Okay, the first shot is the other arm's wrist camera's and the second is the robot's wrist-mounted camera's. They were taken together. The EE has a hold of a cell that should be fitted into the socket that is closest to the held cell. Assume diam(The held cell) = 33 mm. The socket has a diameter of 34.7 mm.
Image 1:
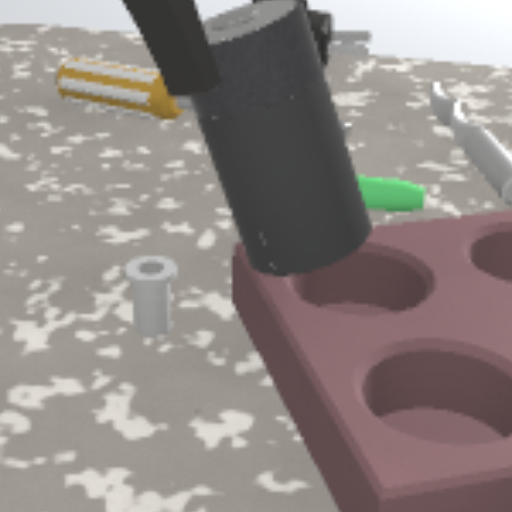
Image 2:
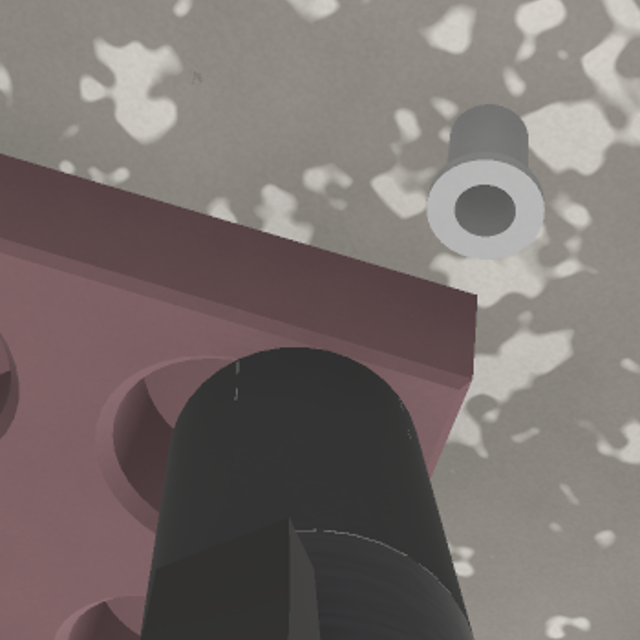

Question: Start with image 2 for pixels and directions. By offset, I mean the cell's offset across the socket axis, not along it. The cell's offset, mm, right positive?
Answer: 8.6 mm
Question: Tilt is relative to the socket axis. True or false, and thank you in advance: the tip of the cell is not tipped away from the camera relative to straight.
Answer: False
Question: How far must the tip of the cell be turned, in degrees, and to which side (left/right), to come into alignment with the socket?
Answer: 7.3 degrees, right
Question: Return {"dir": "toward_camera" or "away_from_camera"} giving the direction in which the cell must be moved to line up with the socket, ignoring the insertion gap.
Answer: {"dir": "away_from_camera"}
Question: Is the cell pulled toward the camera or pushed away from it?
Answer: pulled
